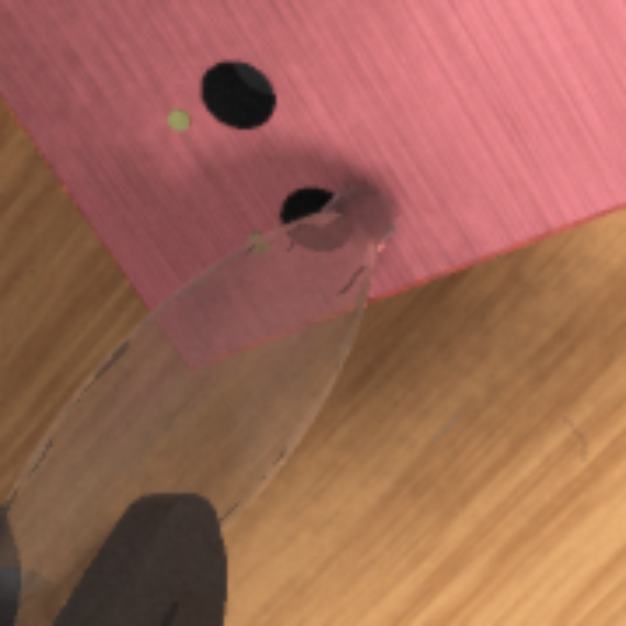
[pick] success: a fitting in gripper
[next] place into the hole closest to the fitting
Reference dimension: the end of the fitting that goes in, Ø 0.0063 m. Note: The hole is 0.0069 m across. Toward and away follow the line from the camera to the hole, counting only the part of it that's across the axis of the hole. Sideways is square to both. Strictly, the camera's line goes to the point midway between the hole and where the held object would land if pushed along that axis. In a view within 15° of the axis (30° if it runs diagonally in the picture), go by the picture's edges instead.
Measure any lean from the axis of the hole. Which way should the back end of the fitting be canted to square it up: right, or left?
It should be canted right.

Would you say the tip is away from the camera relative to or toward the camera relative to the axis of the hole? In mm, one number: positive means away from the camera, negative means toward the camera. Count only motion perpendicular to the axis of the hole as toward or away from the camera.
-3.5

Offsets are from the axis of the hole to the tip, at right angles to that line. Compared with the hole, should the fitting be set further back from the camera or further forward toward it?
Further back

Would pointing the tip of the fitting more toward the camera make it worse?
No

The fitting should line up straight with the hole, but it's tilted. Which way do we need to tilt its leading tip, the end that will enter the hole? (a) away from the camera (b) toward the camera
b

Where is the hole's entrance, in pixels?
(317, 219)

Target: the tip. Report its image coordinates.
(364, 214)

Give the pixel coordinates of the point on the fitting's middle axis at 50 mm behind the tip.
(102, 520)

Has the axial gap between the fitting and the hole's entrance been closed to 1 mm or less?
Yes

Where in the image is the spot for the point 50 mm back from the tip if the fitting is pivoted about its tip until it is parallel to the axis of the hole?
(131, 561)

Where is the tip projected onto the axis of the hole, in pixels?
(315, 221)

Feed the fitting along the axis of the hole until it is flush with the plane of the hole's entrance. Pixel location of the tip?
(365, 212)
